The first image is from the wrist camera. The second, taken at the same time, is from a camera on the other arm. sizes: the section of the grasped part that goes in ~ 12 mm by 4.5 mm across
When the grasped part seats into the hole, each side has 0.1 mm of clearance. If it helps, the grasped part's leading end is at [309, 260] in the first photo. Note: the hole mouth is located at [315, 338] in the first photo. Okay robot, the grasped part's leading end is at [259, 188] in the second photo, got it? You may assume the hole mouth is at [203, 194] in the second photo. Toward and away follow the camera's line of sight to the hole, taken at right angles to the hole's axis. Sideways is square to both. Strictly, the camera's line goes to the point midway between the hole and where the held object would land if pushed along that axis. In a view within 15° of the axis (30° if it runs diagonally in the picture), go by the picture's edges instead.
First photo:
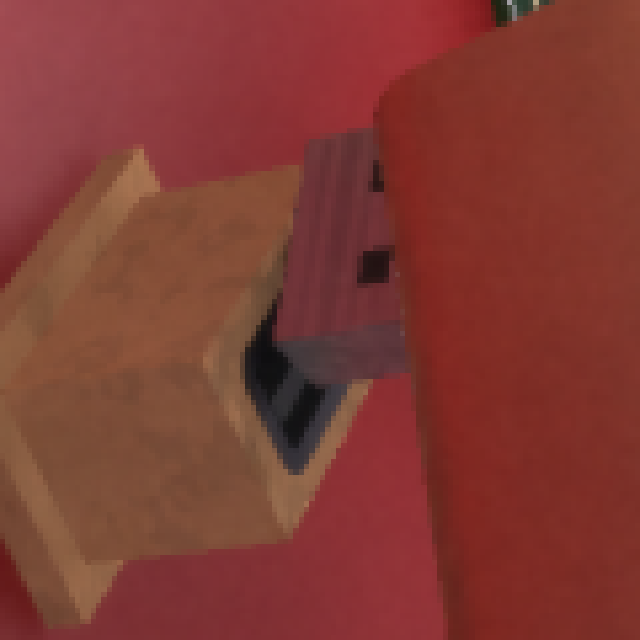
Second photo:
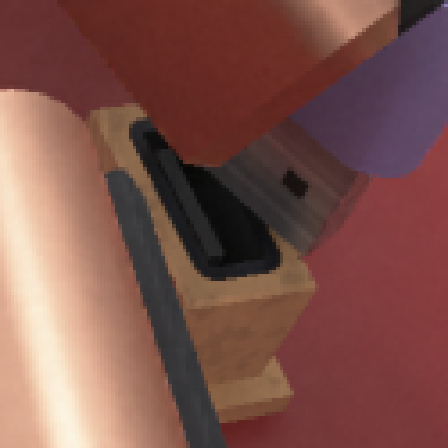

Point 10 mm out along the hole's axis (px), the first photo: [483, 310]
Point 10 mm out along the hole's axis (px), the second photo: [248, 115]
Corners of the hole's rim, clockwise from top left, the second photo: [141, 132], [197, 123], [268, 258], [209, 268]
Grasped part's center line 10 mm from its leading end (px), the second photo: [306, 109]
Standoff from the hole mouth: 1 mm
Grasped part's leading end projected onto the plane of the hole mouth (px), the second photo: [254, 197]
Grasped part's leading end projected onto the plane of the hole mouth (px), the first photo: [291, 264]
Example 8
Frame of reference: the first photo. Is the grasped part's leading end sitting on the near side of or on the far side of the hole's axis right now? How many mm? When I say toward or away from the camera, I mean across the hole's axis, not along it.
1 mm to the near side
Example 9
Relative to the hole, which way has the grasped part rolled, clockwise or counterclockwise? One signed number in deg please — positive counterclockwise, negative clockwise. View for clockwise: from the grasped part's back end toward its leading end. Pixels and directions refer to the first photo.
25
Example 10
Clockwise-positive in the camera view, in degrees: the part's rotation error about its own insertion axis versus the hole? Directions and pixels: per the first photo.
-25°
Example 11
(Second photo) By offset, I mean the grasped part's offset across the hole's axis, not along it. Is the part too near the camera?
No
